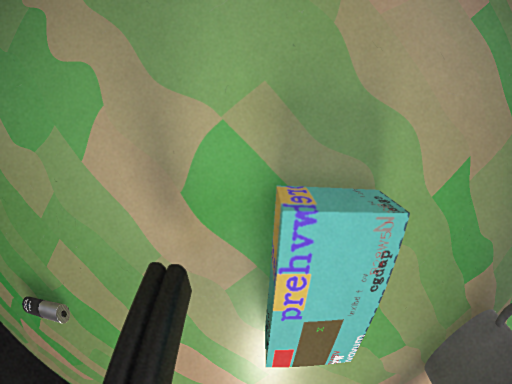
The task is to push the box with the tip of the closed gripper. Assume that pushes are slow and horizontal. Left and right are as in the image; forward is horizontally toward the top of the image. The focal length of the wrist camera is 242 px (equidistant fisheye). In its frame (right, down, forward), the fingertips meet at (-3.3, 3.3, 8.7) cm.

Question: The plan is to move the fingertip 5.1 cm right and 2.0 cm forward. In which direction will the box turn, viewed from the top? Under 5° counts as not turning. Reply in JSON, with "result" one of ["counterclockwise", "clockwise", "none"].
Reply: {"result": "clockwise"}

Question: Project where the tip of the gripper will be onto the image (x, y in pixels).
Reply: (308, 232)
